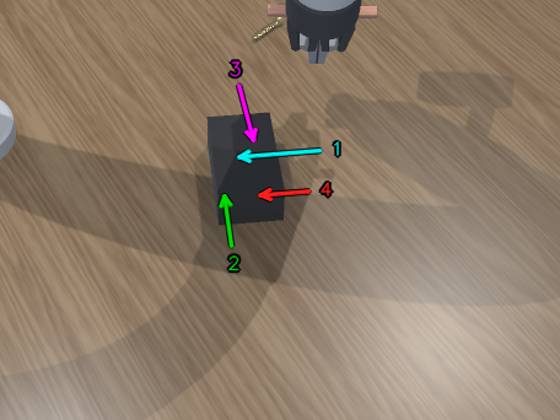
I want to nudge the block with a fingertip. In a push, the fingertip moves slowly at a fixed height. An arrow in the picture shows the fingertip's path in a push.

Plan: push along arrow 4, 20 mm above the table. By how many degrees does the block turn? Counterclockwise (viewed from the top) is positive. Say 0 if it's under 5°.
-23
